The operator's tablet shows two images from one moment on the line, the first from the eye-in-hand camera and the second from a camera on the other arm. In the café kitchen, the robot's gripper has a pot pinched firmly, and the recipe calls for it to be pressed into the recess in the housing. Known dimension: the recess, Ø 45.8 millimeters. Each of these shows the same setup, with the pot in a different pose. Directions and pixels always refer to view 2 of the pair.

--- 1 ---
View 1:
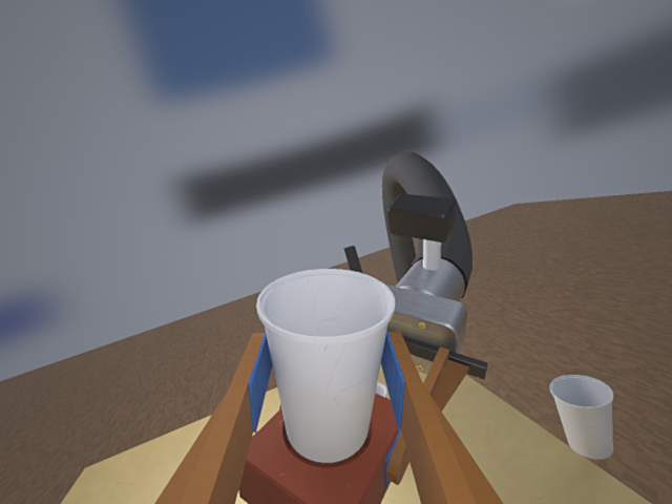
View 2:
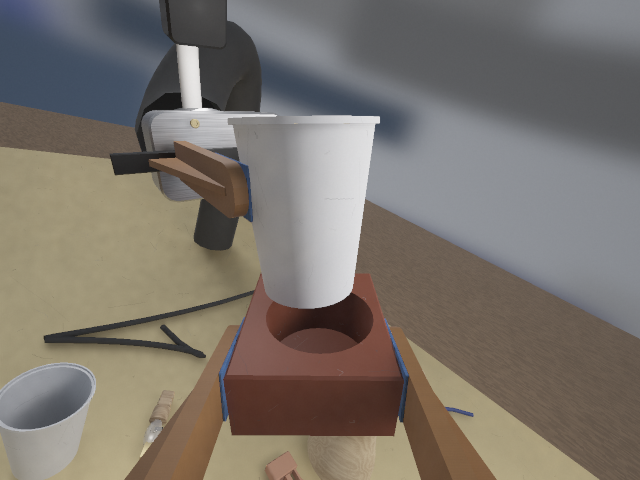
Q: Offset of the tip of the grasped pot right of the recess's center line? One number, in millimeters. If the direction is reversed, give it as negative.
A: -4.9

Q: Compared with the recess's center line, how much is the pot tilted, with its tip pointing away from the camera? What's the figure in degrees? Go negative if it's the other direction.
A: -3
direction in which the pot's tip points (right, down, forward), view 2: [0.01, 0.93, 0.36]

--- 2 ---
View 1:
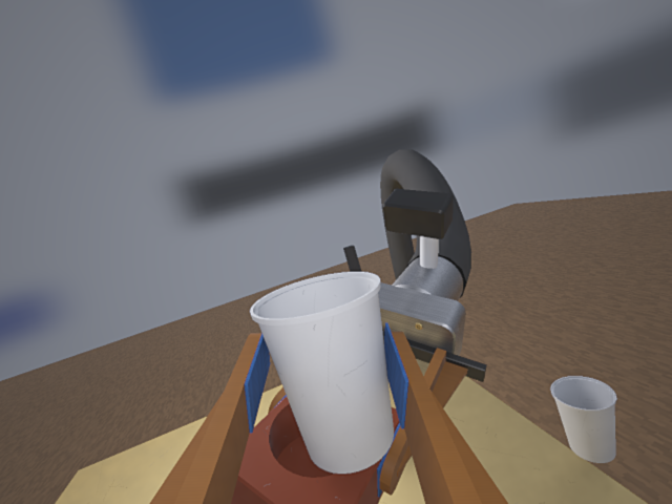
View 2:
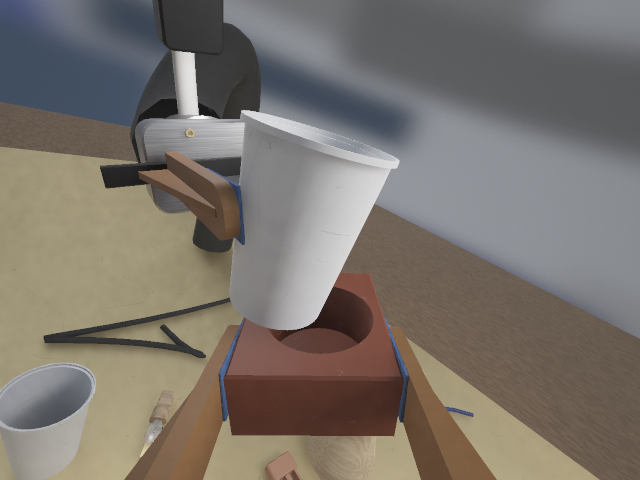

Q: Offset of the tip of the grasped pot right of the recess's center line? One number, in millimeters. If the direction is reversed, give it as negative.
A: -18.3

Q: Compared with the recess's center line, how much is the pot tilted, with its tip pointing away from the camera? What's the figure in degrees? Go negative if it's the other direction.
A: 2
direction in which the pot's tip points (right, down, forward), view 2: [-0.29, 0.88, 0.39]

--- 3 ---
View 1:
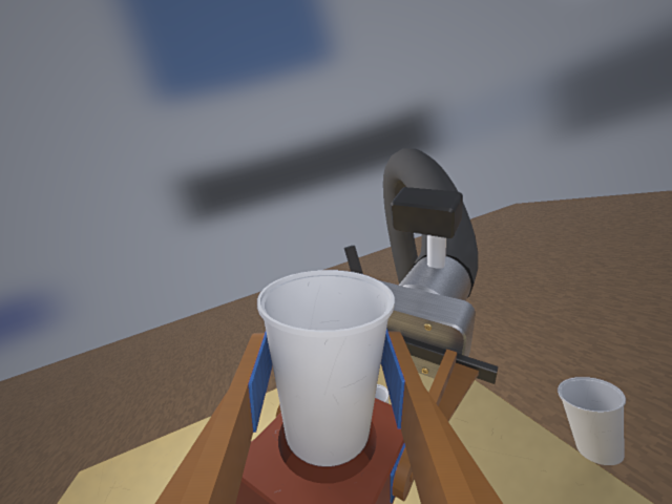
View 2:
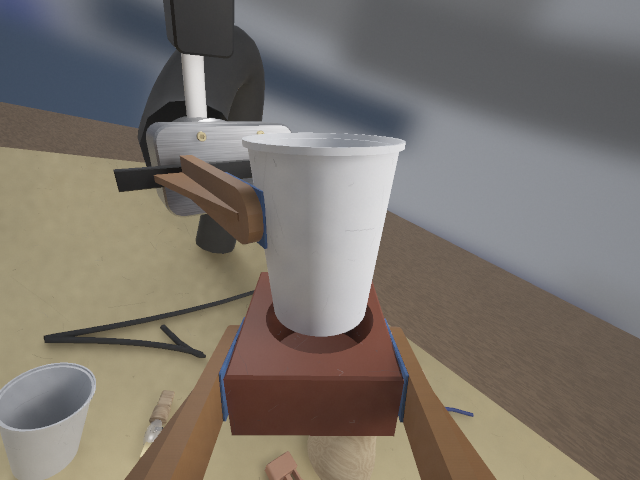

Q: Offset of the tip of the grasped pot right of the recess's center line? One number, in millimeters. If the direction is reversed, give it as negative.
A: 0.0

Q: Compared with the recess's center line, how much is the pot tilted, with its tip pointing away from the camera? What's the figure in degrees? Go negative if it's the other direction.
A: 0
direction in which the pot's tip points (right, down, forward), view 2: [-0.02, 0.92, 0.40]

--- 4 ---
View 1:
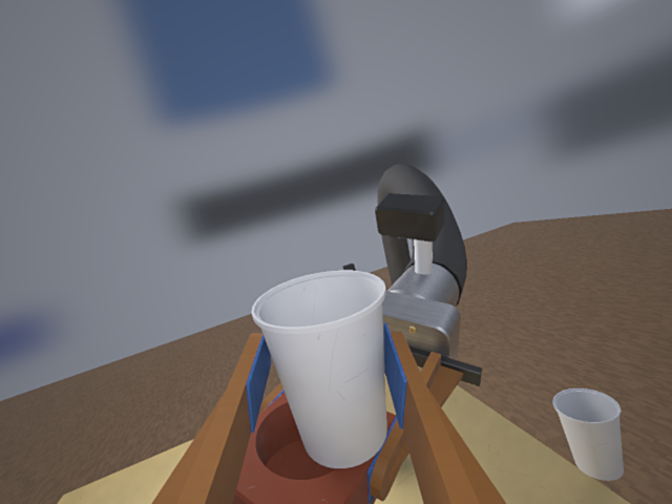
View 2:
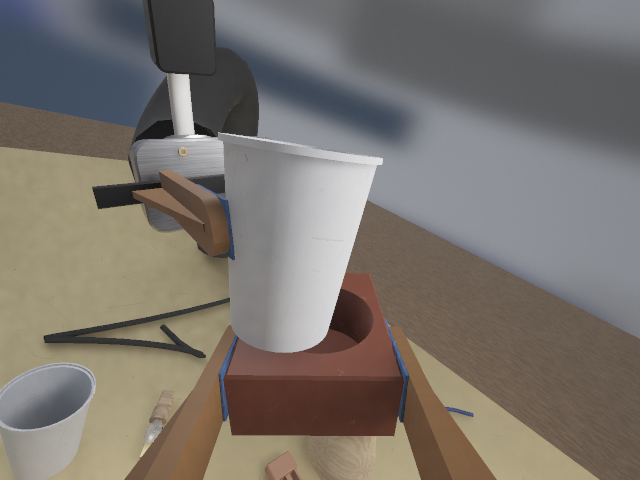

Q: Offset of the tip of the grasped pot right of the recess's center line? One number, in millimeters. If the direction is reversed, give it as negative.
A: -16.1

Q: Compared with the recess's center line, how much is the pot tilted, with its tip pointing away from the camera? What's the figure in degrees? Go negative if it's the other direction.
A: -5
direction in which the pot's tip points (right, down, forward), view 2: [-0.15, 0.94, 0.30]

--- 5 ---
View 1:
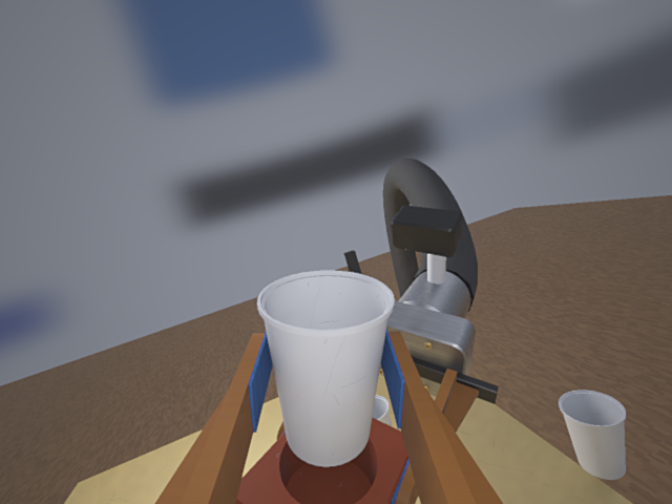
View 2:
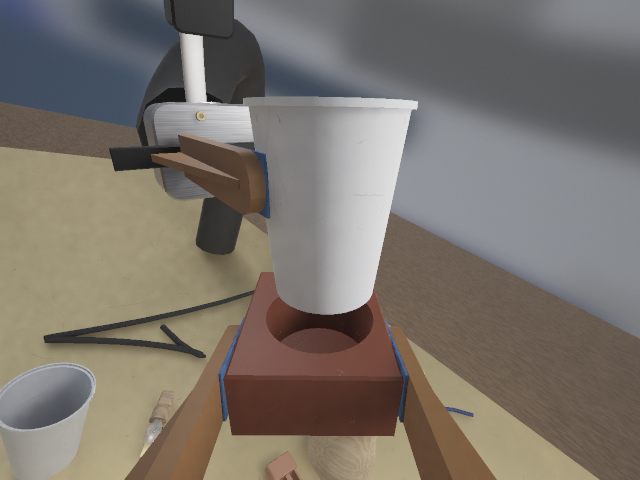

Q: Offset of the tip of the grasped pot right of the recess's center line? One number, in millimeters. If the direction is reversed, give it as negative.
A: 1.7

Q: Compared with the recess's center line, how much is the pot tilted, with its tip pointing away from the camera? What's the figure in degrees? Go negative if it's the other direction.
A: 0
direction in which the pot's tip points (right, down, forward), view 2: [-0.02, 0.92, 0.39]
